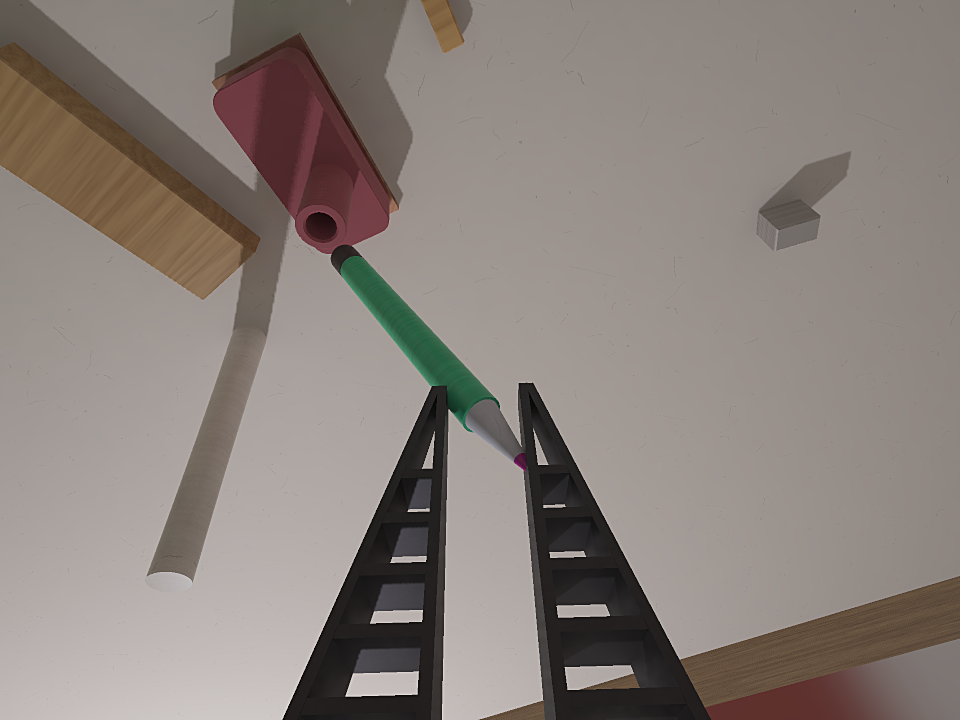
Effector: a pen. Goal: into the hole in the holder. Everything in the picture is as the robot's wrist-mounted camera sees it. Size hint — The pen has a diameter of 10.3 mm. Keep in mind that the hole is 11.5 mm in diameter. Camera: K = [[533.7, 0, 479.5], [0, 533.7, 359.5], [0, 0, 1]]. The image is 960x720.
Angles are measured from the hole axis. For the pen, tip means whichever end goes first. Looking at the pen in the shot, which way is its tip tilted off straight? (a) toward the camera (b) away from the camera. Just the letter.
b

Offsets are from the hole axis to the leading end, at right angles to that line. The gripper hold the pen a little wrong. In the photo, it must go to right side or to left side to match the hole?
Left side

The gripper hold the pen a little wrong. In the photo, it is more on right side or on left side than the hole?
Right side

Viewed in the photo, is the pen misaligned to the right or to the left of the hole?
Right

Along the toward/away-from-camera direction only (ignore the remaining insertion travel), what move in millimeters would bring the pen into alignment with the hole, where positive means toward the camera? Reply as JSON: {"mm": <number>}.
{"mm": 3.8}

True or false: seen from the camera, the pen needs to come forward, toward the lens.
True

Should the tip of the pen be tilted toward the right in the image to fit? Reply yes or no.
yes

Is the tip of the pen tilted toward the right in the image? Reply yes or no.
no
